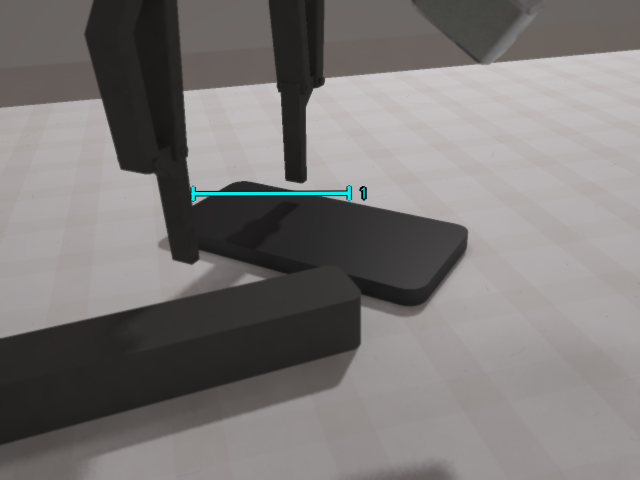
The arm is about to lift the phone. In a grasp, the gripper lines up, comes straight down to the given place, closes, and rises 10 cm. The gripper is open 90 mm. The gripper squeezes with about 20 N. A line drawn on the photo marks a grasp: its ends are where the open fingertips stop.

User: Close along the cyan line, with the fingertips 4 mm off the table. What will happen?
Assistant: It slips out as the fingers close.

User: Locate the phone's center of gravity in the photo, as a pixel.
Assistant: (313, 233)
